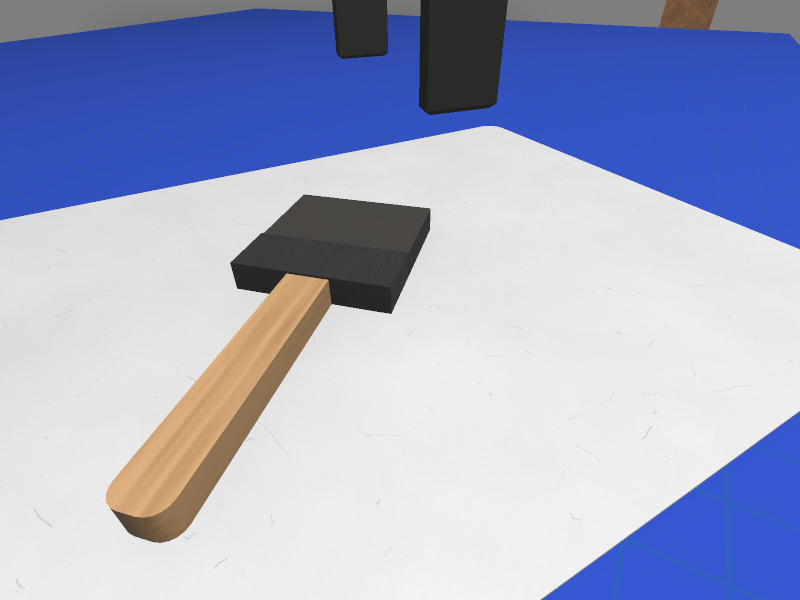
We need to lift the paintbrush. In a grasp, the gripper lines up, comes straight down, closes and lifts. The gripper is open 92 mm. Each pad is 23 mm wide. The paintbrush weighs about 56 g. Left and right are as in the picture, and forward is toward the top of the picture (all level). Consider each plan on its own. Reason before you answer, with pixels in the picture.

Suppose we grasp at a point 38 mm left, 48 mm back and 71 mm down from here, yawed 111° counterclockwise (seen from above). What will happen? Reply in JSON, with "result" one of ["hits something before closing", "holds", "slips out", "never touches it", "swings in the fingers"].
Open fingertips: (191, 357) and (393, 259)
Their height above the table: 4 mm
Way in: a finger hits the paintbrush at (409, 251).
Answer: {"result": "hits something before closing"}

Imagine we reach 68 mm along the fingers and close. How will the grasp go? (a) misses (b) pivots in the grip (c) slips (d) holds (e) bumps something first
Open fingertips: (371, 195) and (443, 286)
Their height above the table: 7 mm
Way in: clear.
The fingers overlap it by 6 mm from their tips.
They meet a corner or a slope.
That's too steep for friction to hold.
Answer: c
